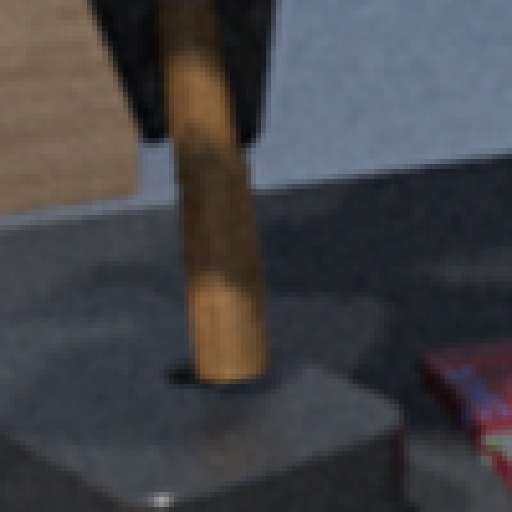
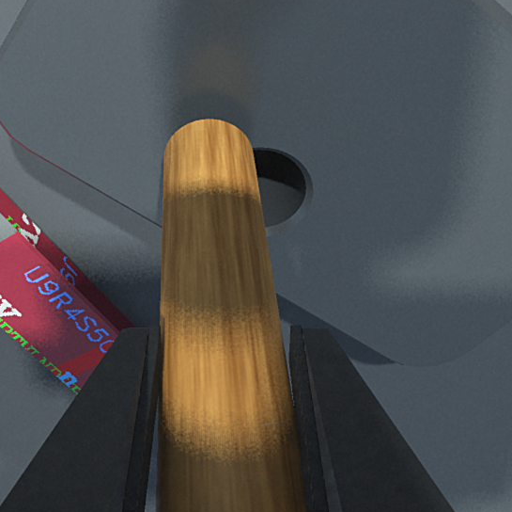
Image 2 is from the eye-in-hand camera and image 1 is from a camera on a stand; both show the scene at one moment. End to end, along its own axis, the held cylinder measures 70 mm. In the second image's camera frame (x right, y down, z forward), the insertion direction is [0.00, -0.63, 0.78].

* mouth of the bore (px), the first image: (211, 370)
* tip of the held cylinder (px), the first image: (233, 366)
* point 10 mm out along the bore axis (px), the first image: (208, 318)
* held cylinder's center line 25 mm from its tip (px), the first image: (219, 233)
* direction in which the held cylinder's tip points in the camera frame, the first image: [0.10, 0.99, 0.06]
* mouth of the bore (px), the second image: (259, 194)
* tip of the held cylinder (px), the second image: (208, 159)
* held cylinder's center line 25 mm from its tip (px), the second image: (215, 258)
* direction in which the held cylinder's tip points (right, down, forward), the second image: [-0.05, -0.61, 0.79]
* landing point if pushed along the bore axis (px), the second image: (209, 143)
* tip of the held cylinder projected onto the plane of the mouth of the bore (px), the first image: (235, 392)

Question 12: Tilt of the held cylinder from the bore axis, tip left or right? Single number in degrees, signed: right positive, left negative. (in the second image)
-3

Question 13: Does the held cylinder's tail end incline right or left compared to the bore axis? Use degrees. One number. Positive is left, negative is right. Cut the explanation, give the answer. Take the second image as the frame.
-3

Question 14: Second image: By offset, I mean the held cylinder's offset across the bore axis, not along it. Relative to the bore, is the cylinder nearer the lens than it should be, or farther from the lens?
Nearer

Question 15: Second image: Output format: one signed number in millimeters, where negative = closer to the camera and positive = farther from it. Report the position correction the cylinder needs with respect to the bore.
9.8

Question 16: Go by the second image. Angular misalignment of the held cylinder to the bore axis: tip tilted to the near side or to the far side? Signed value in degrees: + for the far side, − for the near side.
+1
